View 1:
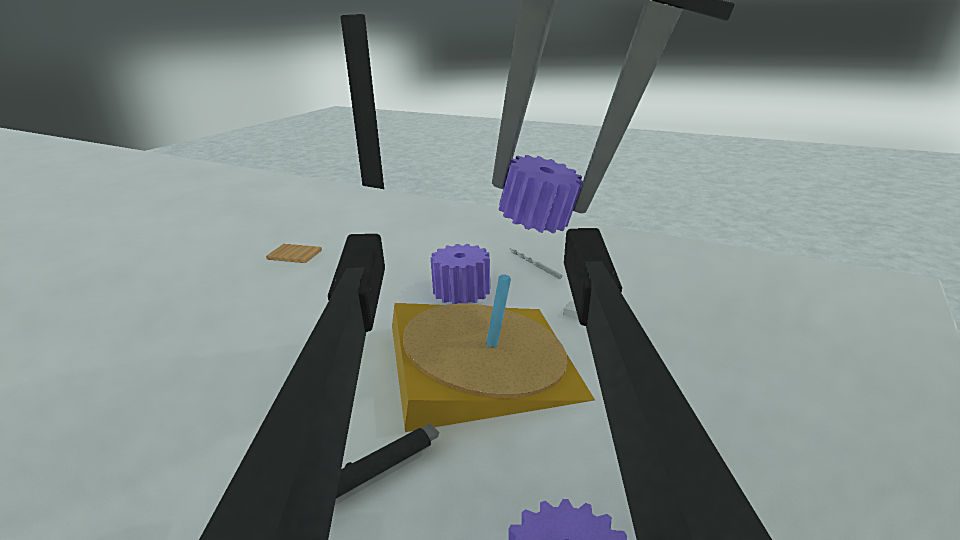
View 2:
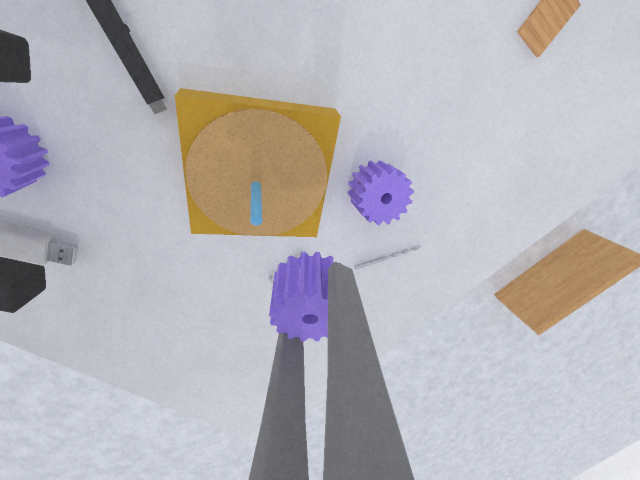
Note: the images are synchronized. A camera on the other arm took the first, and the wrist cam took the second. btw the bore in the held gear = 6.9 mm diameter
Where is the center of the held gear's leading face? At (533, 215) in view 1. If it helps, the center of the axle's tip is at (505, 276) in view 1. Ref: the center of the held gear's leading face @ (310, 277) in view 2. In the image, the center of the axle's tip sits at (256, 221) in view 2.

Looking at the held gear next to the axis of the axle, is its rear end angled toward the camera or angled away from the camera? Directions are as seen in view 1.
toward
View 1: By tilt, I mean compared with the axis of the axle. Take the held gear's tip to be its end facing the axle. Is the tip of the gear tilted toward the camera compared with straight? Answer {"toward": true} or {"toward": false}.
{"toward": false}
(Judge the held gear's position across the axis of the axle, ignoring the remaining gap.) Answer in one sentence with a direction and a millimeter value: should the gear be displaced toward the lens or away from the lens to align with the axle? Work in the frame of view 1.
It should be displaced 29 mm toward the lens.
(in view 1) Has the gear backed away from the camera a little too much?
Yes
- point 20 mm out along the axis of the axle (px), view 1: (513, 233)
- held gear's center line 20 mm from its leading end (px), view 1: (545, 176)
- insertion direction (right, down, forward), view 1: [-0.16, 0.90, 0.40]
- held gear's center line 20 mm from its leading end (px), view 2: (310, 313)
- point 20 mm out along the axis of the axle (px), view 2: (256, 249)
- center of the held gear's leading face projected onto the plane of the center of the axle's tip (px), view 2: (304, 249)
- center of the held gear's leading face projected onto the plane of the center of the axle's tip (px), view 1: (524, 255)
